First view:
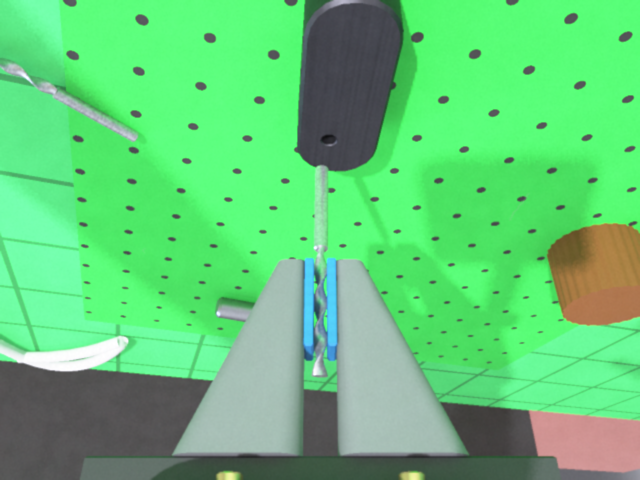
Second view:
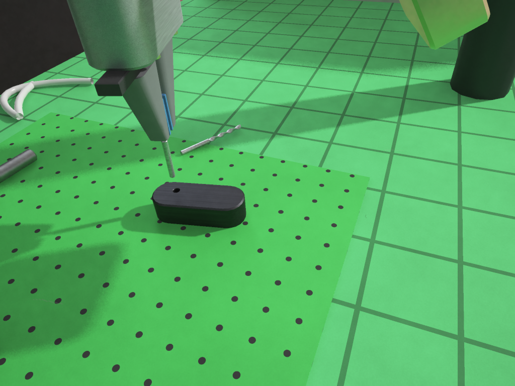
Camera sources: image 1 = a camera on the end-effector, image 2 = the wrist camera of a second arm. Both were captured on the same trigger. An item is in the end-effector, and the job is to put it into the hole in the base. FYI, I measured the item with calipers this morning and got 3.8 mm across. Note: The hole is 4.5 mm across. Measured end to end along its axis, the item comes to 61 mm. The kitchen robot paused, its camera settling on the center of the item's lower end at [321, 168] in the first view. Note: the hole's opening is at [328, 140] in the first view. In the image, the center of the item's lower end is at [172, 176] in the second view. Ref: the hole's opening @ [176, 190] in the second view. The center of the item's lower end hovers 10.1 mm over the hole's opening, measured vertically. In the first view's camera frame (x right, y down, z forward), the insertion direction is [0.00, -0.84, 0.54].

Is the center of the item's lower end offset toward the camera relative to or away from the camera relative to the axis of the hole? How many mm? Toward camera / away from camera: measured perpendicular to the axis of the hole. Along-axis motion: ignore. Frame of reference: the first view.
1.0 mm away

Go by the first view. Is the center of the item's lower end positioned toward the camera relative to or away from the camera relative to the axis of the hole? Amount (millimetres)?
1.0 mm away

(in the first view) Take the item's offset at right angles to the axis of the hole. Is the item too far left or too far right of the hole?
left

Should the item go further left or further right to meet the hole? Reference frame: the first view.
right

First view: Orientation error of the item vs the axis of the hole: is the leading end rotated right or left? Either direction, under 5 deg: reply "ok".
ok

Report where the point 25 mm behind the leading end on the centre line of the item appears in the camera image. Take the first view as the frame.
[321, 241]

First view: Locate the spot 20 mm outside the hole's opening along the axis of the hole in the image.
[329, 194]

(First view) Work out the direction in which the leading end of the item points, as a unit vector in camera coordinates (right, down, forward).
[0.01, -0.84, 0.54]

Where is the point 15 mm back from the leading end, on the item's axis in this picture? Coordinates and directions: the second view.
[168, 157]

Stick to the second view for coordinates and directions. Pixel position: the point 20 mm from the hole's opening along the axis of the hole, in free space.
[170, 166]

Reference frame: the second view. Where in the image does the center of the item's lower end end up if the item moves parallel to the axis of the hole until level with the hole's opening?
[175, 188]

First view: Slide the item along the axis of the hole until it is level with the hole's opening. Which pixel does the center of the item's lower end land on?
[321, 142]

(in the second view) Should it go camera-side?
Yes.

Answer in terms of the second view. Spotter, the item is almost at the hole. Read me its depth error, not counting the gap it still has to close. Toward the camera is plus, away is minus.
-2.3 mm

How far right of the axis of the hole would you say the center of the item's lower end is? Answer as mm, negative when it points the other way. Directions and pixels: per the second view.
-0.1
